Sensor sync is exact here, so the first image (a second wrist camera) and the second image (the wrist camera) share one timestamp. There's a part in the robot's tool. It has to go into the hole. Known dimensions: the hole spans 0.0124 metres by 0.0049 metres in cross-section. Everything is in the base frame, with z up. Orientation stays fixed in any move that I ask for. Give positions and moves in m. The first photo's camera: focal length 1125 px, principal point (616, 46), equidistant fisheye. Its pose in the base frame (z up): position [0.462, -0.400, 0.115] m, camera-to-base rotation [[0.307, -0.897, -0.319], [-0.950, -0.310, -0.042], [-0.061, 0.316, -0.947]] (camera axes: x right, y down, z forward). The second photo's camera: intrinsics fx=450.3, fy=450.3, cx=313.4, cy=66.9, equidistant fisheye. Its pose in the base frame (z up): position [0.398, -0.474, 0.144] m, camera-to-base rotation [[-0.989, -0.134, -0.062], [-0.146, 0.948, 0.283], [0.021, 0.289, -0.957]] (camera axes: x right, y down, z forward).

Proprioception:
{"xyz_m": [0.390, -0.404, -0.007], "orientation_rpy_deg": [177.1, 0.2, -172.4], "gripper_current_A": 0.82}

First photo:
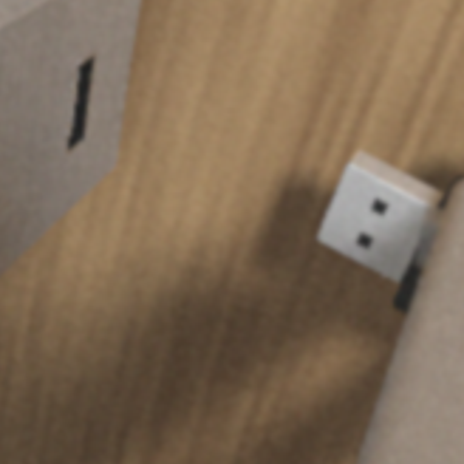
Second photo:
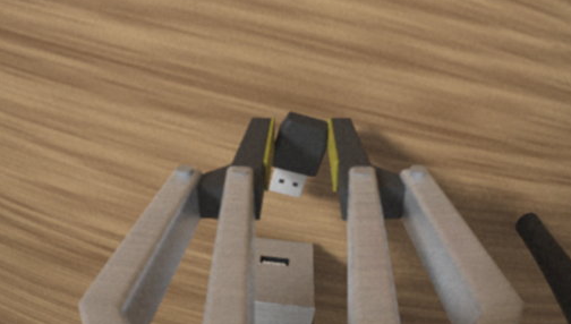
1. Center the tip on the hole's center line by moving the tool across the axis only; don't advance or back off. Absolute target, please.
[0.390, -0.404, -0.006]
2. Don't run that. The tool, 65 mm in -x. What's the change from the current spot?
[-0.065, 0.000, 0.000]
